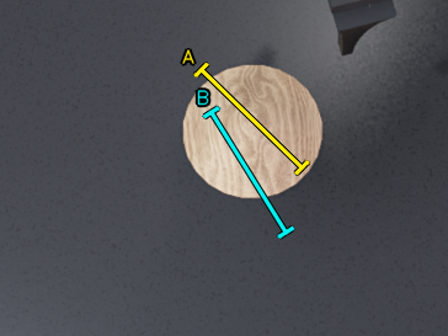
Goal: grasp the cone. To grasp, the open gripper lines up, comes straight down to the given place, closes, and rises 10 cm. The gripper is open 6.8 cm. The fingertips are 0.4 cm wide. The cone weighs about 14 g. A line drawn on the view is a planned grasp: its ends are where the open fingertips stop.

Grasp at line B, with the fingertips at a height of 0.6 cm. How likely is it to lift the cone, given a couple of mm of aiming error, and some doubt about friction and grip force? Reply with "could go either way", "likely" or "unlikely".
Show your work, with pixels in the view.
Open fingertips: [211, 112] and [286, 232]
Way in: a finger hits the cone at [213, 109].
Answer: unlikely
